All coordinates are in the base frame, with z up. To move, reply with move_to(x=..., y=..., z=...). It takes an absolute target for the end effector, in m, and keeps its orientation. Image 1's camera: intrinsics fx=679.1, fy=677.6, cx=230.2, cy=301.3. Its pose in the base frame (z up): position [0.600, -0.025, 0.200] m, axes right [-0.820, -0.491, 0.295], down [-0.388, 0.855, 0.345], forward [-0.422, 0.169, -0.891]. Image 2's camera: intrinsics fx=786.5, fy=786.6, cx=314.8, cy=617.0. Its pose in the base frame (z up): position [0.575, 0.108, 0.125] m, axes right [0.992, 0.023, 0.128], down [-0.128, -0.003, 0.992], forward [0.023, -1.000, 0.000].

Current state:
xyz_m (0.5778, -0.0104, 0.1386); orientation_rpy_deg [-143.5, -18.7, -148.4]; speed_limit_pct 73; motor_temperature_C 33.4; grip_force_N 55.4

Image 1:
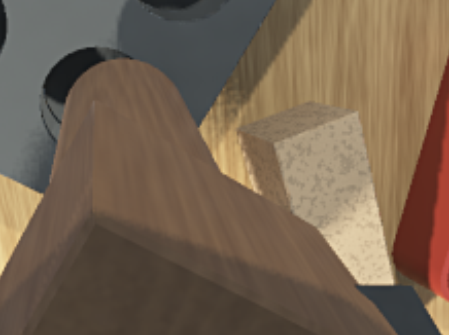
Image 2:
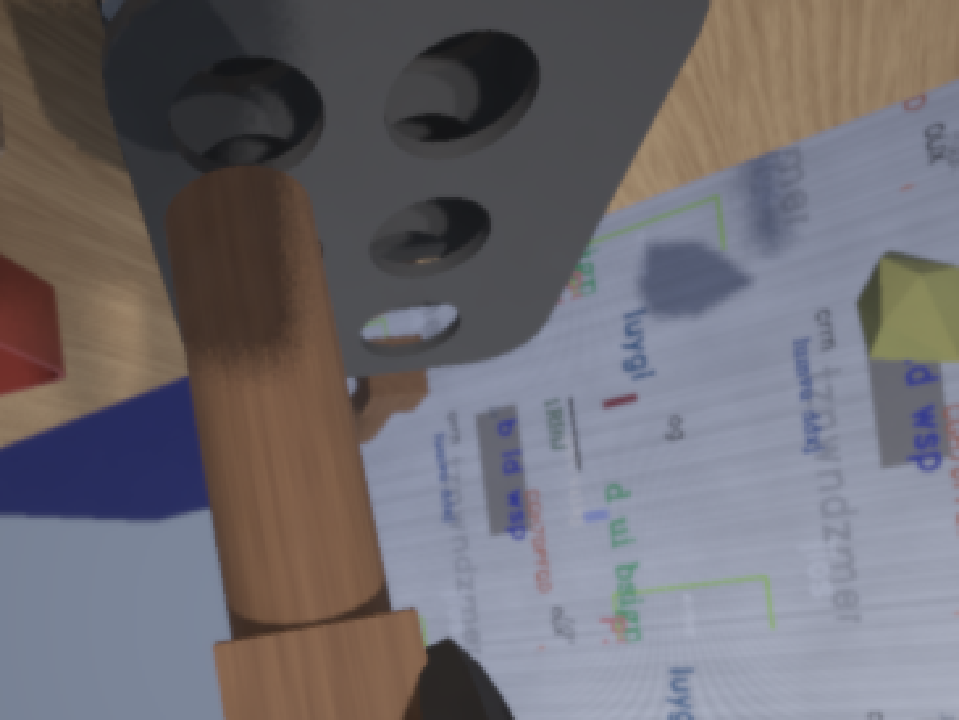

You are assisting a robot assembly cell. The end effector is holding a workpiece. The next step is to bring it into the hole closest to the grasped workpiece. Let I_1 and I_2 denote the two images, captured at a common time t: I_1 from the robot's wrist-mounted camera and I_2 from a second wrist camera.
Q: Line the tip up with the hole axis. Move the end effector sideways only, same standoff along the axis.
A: move_to(x=0.5813, y=-0.0074, z=0.1381)
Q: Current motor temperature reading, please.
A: 33.4 C
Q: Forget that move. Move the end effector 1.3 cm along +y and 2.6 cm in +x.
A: move_to(x=0.6038, y=0.0026, z=0.1386)
